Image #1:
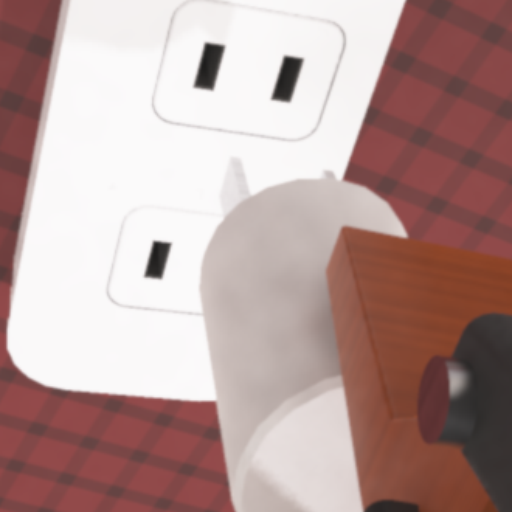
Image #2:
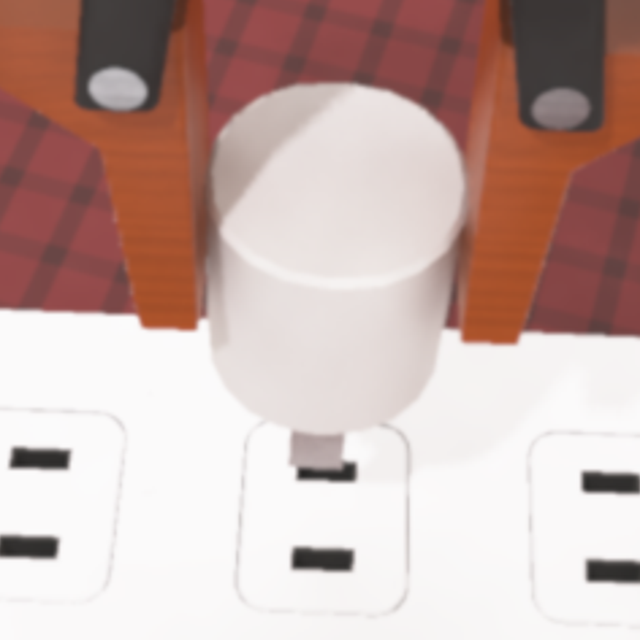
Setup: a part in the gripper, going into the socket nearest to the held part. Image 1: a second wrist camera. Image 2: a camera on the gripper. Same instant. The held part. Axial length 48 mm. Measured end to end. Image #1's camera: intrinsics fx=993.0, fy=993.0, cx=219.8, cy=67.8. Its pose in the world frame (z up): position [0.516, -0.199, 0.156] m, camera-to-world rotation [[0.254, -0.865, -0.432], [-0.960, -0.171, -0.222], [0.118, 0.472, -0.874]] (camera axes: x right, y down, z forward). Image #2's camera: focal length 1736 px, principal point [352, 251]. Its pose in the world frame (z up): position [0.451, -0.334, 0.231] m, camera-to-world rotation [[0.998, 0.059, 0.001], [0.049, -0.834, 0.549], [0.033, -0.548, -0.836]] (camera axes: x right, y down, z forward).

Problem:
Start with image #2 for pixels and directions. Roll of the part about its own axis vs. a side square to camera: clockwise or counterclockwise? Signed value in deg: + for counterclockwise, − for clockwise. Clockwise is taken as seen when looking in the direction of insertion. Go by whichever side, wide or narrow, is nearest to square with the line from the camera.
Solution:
2
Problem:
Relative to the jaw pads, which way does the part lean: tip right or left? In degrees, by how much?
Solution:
left, 1°
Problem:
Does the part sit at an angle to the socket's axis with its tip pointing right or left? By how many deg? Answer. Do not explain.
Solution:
left, 1°
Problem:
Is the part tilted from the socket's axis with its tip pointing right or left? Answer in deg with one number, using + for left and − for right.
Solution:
1
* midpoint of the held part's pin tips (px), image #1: [275, 181]
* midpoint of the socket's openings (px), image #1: [248, 73]
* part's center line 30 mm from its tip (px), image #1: [324, 338]
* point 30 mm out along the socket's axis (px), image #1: [281, 183]
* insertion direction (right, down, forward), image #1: [-0.12, -0.47, 0.87]
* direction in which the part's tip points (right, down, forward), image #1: [-0.12, -0.45, 0.88]
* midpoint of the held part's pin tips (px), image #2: [317, 415]
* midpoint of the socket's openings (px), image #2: [324, 514]
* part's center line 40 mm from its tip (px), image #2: [333, 226]
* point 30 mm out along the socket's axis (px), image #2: [329, 406]
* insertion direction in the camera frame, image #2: [-0.03, 0.55, 0.84]
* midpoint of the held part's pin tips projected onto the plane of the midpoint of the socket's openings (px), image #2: [313, 513]
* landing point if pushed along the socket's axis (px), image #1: [246, 80]
